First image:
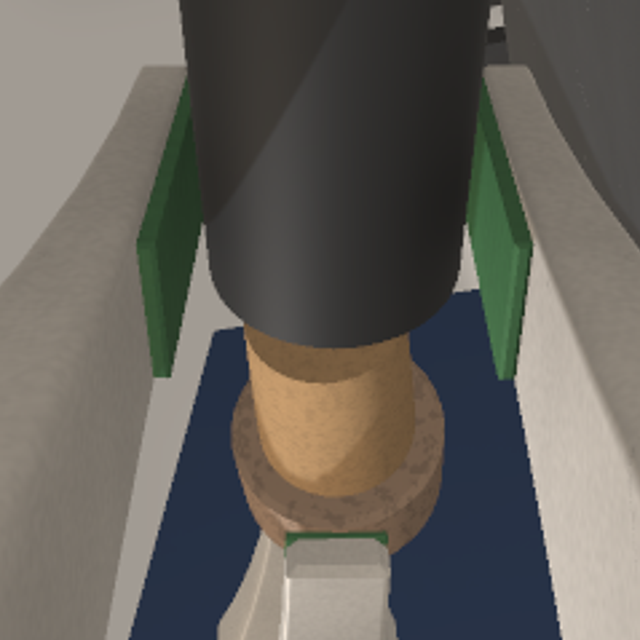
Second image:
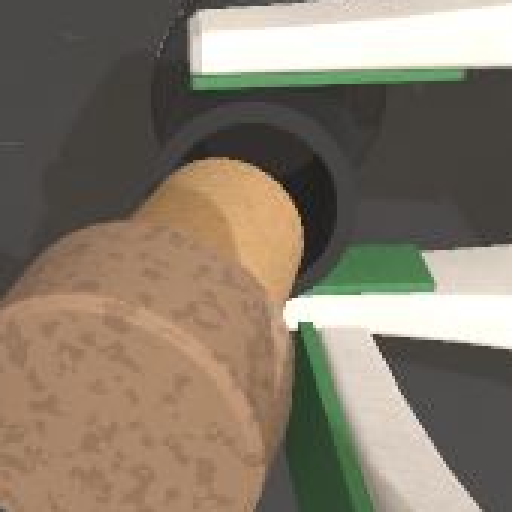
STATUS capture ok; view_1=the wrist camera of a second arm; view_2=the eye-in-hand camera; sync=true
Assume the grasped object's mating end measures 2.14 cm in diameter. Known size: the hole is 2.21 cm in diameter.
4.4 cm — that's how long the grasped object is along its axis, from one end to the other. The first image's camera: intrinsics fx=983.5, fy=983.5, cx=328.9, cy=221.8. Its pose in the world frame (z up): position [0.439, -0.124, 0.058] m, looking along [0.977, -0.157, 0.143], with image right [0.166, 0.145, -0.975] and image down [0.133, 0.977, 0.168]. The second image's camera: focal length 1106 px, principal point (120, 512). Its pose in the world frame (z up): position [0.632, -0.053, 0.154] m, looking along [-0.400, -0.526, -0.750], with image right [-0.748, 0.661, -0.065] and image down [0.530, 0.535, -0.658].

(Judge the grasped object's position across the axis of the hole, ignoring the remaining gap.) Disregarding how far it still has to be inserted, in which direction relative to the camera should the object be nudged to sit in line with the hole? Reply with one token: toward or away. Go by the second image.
away

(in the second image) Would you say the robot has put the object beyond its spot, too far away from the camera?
No

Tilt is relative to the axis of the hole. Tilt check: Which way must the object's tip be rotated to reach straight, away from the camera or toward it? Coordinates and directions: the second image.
The tip must be rotated 5° away from the camera.

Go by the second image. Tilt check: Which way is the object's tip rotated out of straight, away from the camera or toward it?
The tip is rotated 5° toward the camera.
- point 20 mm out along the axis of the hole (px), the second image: (239, 277)
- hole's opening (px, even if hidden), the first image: (334, 254)
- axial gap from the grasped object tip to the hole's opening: 11.4 mm
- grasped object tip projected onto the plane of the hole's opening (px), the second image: (230, 201)
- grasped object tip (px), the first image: (324, 311)
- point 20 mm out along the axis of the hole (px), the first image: (334, 375)
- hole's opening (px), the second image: (249, 210)
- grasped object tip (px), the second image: (223, 236)
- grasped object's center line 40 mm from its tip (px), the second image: (112, 424)
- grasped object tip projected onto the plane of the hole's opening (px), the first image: (323, 239)

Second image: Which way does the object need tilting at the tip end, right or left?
Left
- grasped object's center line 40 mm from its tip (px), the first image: (341, 459)

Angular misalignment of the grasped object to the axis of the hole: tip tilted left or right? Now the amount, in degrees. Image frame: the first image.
left, 3°

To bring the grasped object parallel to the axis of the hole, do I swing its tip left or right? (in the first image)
right
